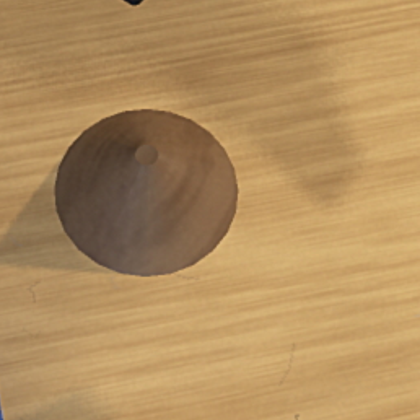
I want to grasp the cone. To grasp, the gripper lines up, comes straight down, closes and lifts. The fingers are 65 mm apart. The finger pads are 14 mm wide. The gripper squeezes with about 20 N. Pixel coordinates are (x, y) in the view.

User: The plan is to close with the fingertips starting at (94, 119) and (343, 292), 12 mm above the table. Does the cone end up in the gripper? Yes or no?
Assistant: No
